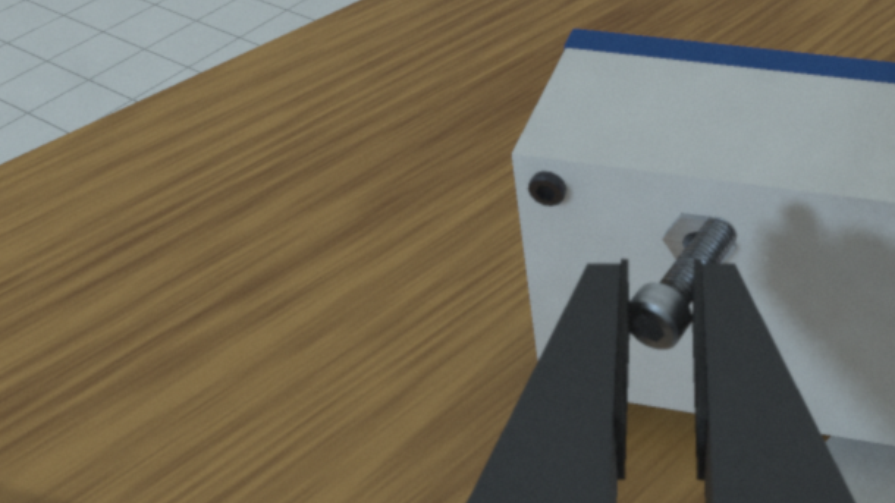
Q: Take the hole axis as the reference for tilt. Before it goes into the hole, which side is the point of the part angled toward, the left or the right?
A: It's angled toward the right.

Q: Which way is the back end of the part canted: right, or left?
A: It's canted left.

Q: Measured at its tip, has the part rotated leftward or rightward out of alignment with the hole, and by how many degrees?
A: Rightward, 16.2°

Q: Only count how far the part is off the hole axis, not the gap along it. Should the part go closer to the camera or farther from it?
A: Farther

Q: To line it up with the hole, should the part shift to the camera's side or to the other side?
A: the other side

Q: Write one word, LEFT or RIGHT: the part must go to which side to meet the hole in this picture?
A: LEFT

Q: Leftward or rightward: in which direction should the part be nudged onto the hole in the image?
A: Leftward

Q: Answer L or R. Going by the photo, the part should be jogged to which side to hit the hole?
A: L
